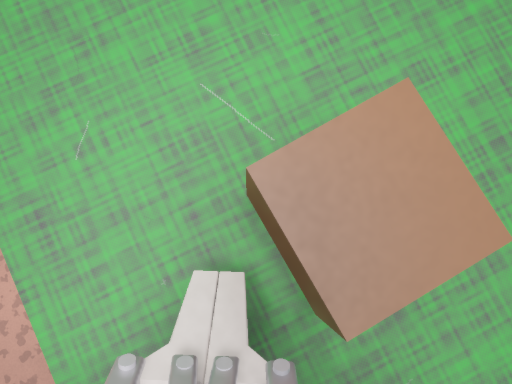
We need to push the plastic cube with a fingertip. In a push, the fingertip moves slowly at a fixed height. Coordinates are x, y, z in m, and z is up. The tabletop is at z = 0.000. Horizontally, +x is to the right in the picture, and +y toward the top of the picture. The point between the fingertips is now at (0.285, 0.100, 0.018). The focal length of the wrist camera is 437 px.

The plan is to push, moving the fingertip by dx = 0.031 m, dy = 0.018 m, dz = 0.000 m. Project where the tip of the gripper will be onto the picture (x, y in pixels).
(301, 243)

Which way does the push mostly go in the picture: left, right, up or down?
right

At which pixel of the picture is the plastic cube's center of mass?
(355, 212)

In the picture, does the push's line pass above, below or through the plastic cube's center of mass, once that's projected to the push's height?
Through it

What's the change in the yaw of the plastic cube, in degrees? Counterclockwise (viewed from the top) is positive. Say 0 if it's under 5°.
0

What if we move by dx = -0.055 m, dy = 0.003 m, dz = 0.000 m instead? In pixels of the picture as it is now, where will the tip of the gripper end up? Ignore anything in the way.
(71, 281)
